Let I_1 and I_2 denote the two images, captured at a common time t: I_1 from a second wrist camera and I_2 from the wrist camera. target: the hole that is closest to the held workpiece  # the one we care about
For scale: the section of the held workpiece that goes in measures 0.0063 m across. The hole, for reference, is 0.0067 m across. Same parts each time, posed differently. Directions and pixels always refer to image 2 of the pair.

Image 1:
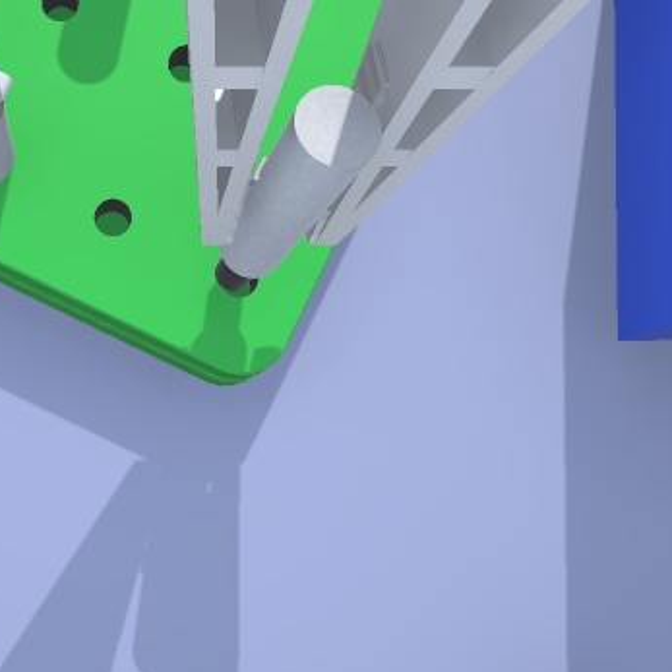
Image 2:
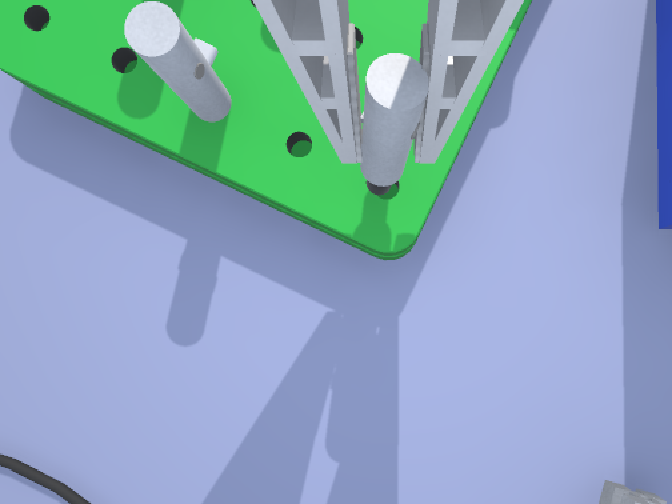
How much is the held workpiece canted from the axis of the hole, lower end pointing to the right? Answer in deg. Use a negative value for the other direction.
-6.7
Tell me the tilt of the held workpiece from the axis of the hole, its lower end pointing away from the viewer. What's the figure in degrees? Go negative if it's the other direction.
-8.8
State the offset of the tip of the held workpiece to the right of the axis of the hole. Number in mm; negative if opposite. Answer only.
-2
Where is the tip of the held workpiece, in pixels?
x=378, y=183
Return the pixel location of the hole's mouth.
x=386, y=186
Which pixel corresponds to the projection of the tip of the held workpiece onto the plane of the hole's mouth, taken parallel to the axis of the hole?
x=378, y=186

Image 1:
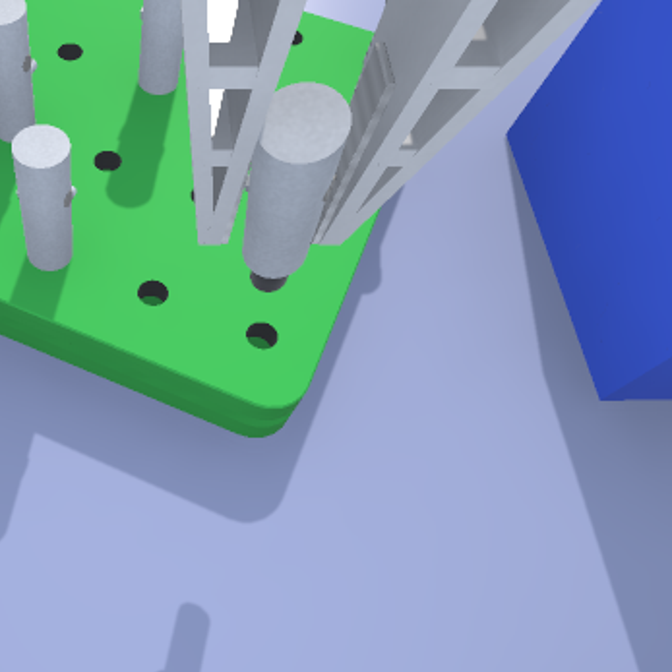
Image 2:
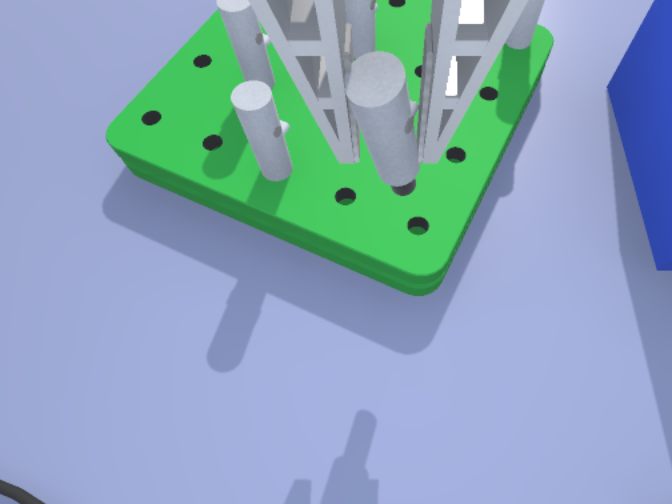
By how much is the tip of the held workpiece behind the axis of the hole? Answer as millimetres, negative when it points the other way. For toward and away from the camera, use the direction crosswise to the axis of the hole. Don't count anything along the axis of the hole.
-4
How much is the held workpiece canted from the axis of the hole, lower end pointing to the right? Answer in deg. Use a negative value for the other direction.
+9.0
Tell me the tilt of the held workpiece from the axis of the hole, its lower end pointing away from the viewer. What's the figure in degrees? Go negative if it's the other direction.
+11.6
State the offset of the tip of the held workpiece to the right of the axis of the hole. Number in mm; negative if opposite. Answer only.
-5
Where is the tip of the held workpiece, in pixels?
x=403, y=184
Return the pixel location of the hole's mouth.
x=418, y=225
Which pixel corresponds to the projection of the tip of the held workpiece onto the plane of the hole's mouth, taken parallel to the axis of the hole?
x=401, y=234

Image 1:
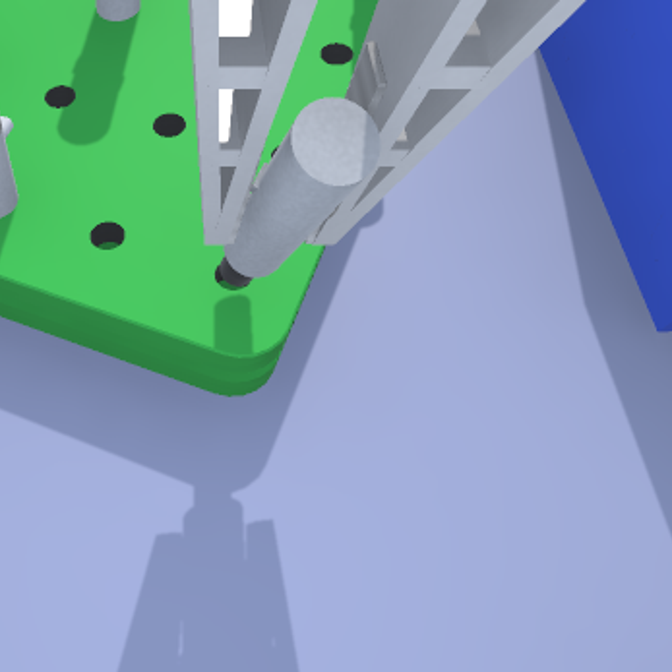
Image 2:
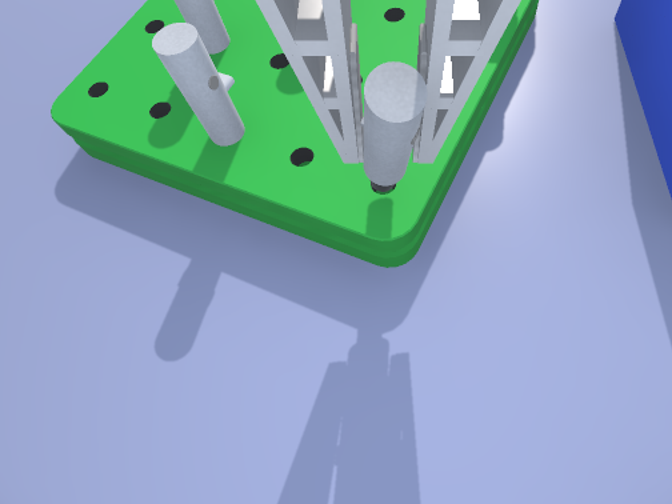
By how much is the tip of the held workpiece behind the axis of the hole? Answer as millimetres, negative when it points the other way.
-2
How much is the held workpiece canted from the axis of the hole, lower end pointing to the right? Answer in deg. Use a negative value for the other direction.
-6.8
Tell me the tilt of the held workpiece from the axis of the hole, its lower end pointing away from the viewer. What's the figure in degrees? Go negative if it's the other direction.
+17.9
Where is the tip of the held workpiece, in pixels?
x=382, y=180
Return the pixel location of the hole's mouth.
x=383, y=183
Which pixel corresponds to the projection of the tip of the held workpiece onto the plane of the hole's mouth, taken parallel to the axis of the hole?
x=383, y=188

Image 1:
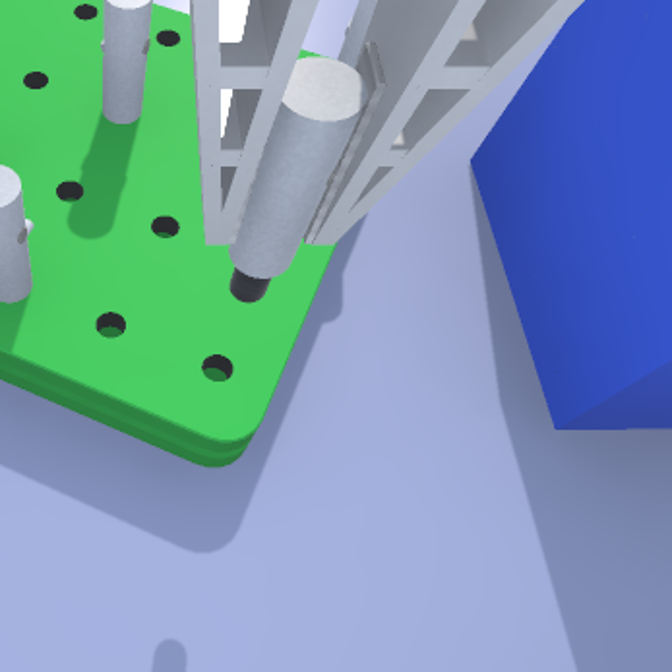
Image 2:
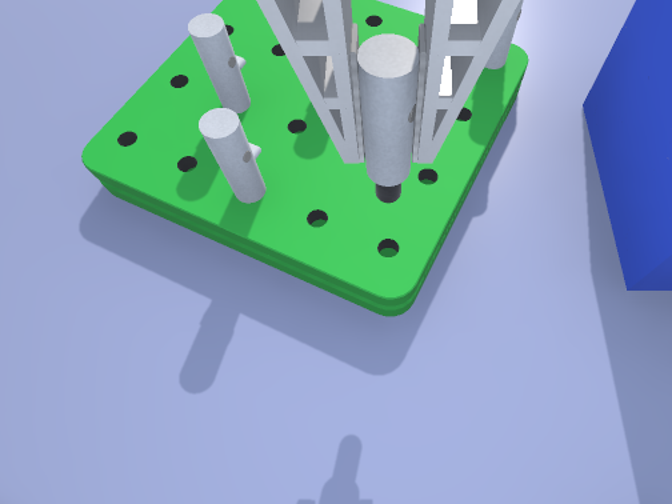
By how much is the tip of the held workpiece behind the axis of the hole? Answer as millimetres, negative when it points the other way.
0
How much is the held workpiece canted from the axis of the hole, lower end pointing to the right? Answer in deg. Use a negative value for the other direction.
0.0
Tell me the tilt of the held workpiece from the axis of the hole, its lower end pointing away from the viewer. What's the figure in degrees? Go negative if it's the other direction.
0.0
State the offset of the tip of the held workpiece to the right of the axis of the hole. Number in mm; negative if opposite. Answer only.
0
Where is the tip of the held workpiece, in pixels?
x=388, y=193
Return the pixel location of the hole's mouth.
x=388, y=248
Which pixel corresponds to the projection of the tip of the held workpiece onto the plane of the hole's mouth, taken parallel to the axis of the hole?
x=388, y=248
